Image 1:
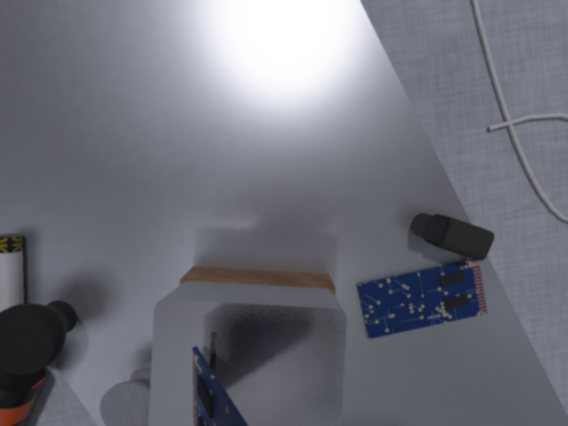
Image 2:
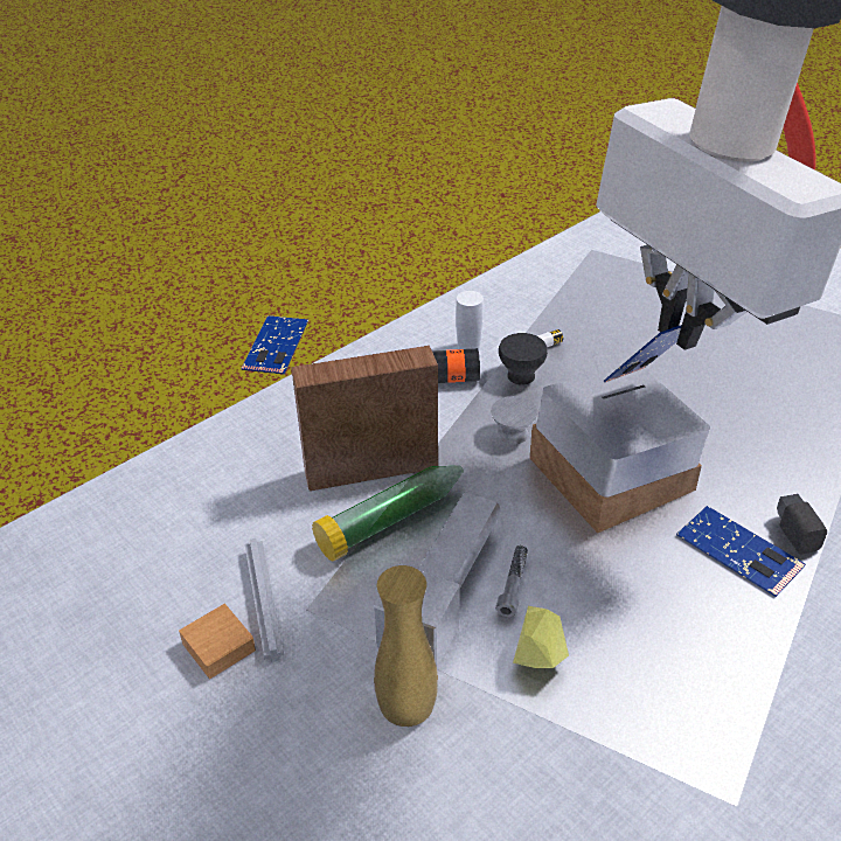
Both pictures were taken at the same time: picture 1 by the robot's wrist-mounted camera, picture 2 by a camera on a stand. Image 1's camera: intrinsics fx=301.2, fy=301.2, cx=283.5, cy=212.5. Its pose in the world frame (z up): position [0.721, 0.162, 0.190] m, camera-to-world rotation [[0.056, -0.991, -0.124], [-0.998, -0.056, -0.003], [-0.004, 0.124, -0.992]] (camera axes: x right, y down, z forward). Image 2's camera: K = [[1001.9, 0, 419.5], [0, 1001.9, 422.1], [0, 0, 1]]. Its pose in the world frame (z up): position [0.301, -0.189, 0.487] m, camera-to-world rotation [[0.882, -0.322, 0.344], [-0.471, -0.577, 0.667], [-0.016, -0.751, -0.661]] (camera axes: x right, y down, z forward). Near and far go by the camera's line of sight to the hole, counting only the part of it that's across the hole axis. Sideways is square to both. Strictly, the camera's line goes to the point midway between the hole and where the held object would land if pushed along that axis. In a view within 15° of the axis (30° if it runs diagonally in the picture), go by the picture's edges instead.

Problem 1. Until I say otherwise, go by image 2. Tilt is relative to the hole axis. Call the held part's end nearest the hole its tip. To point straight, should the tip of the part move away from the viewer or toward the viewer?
toward
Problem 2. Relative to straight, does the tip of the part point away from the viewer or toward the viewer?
away
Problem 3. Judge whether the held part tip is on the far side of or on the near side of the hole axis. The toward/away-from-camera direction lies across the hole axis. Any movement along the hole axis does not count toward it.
Far side
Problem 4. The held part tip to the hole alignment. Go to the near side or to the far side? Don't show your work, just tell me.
Near side
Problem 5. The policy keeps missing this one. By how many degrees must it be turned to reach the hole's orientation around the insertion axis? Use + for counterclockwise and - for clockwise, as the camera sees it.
-4°
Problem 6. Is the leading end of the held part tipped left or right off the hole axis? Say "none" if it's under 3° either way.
Left
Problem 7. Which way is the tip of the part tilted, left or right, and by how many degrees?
Left, 21 degrees
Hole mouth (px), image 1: (212, 374)
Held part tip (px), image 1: (195, 391)
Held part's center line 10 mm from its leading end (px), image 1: (203, 408)
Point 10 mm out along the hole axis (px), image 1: (205, 389)
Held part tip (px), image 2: (624, 374)
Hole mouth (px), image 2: (623, 391)
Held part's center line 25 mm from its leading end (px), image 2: (644, 357)
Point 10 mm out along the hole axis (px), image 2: (626, 379)
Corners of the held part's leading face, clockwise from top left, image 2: (603, 380), (643, 365), (644, 368), (604, 382)
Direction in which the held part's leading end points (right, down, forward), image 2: [-0.30, 0.36, 0.88]
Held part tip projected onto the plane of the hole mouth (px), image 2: (620, 388)
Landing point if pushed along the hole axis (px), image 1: (203, 373)
